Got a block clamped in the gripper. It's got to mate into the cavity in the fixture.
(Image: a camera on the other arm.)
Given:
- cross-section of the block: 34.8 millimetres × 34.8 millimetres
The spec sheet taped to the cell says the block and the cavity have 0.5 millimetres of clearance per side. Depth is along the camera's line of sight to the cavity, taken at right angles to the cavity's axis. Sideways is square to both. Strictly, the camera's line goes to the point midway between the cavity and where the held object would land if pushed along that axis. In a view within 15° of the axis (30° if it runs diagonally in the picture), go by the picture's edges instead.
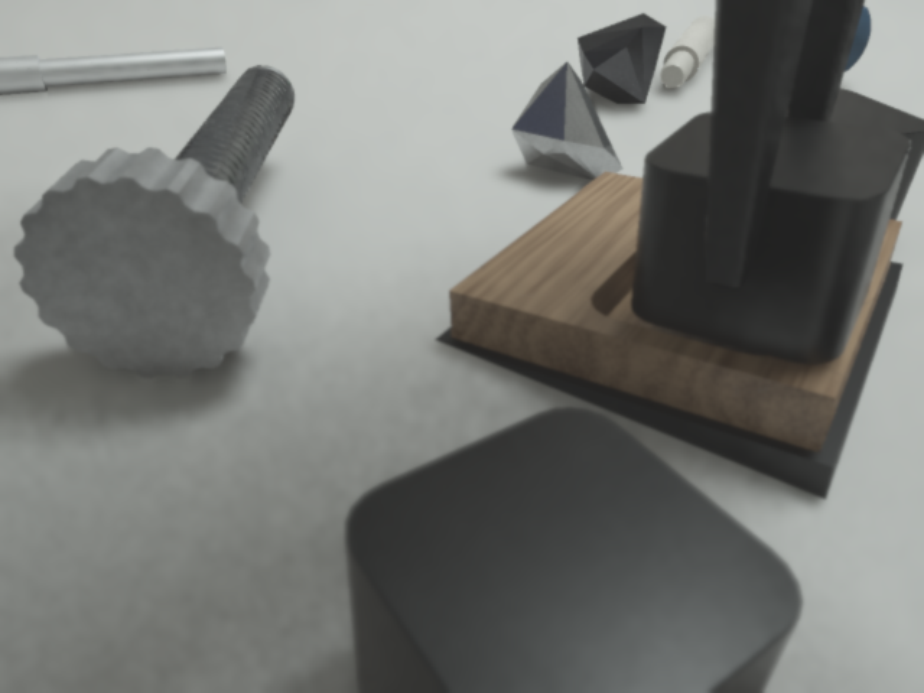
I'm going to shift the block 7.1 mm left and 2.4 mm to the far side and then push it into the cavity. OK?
Yes. It's already straight, so go ahead.

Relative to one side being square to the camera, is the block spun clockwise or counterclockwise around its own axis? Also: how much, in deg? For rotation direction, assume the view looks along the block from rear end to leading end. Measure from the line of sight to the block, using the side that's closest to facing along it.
11° clockwise

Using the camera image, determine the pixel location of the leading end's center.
[749, 297]

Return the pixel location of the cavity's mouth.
[708, 290]

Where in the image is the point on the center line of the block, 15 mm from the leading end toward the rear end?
[764, 218]

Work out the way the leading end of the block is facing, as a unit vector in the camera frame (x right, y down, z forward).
[0.04, 0.84, 0.54]

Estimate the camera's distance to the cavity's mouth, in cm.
14.5 cm

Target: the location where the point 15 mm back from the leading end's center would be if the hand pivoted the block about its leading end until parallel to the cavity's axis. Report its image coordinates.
[764, 218]

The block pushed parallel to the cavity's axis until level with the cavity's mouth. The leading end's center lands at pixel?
[748, 301]

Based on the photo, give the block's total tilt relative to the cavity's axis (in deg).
0
